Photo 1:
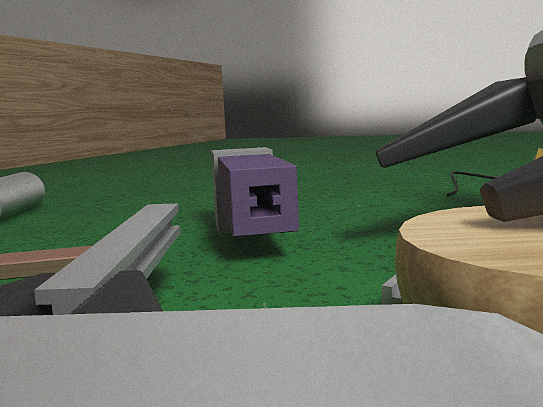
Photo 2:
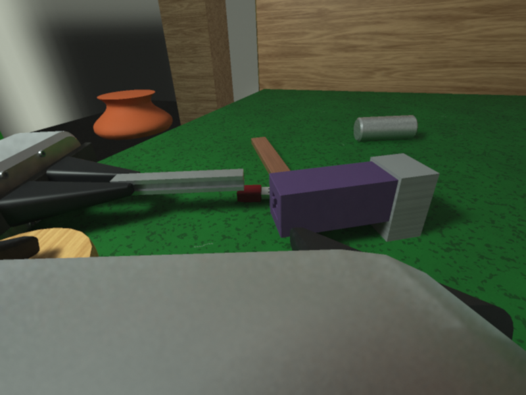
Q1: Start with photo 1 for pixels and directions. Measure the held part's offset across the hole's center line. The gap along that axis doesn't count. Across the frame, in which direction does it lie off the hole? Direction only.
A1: left
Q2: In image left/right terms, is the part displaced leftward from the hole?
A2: Yes
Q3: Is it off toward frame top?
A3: No
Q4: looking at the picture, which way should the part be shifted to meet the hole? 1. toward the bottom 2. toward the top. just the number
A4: 2
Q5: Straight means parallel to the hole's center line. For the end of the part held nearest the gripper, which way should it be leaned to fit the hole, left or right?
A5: right
